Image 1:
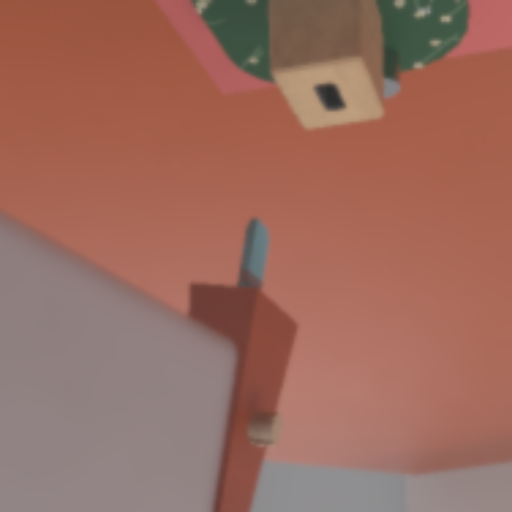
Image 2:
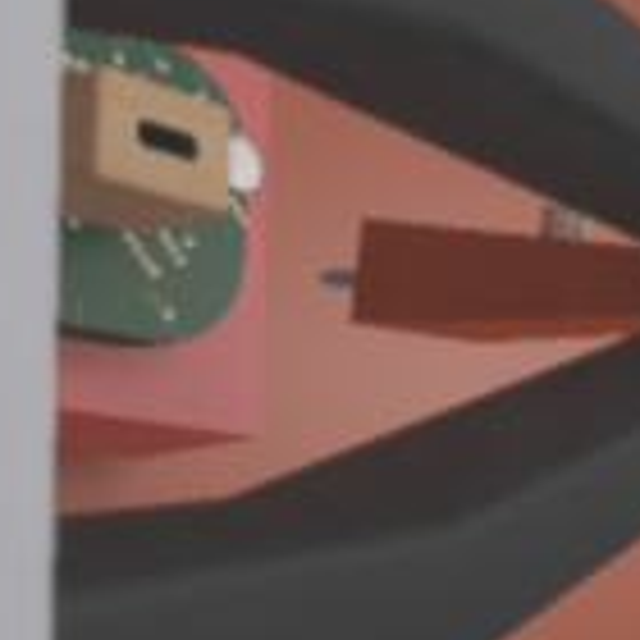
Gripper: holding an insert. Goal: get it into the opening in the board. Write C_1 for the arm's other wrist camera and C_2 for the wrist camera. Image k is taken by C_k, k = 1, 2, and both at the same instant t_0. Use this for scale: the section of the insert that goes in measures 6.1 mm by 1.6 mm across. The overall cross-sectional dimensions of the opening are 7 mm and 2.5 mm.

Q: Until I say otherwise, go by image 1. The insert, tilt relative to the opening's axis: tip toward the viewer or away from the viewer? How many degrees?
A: toward, 1°

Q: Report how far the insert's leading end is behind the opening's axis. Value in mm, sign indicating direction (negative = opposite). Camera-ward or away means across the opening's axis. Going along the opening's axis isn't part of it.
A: 15.8

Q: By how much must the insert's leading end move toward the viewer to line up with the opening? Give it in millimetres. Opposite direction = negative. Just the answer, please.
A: 15.8

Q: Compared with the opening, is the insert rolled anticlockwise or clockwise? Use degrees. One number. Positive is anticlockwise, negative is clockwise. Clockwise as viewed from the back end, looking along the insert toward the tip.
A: 3

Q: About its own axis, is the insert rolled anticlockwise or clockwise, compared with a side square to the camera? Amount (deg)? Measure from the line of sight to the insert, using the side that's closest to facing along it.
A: Hard to tell from this view: somewhere between 20° anticlockwise and 49° anticlockwise. A closer look or another angle would help.

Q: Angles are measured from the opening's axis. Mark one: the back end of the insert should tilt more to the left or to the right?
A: right

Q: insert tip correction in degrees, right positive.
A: -11

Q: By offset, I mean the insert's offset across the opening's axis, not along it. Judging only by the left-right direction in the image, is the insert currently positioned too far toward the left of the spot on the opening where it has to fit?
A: Yes

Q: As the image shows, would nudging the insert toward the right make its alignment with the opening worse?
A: No
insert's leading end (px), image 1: (259, 223)
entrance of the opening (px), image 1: (330, 97)
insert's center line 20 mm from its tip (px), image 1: (238, 357)
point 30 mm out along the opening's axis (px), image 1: (338, 324)
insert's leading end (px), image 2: (337, 281)
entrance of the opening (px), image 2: (168, 140)
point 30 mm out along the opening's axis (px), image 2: (396, 80)
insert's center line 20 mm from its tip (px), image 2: (481, 284)
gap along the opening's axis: 10.6 mm
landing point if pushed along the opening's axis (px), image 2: (261, 297)
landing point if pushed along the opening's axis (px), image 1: (256, 151)
